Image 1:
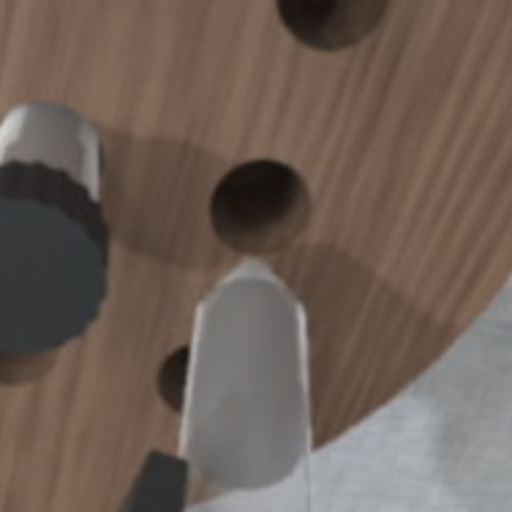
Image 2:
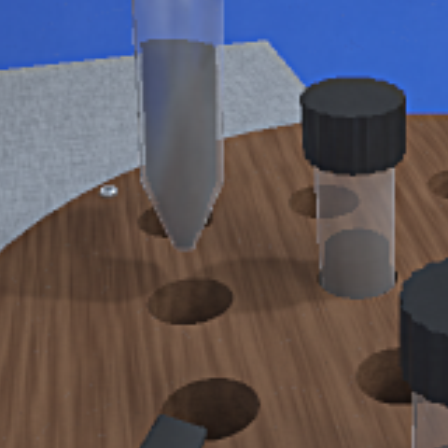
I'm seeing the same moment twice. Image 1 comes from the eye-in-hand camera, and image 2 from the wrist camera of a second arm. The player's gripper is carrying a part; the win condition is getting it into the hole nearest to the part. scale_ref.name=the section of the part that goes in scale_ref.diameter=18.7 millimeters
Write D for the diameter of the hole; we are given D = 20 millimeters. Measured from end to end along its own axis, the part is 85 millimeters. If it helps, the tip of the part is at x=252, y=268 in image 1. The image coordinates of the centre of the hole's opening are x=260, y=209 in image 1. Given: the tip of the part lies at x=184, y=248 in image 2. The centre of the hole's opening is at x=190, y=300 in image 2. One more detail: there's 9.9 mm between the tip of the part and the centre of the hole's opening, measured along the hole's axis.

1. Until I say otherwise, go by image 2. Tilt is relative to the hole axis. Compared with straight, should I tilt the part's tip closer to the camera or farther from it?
Farther from the camera.
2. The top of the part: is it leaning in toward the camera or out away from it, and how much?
Out away from the camera, 8.6 degrees
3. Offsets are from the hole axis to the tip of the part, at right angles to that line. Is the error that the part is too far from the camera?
Yes
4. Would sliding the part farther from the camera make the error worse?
Yes
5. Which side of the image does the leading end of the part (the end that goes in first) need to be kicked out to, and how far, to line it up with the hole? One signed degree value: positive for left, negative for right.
-6.5°
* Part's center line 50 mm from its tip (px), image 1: x=244, y=466
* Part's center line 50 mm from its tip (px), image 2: x=178, y=32
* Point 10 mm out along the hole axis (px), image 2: x=185, y=265
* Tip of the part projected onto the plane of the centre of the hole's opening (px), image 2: x=189, y=282
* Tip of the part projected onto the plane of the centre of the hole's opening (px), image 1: x=246, y=245
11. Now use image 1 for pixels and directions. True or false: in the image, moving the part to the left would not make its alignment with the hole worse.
False
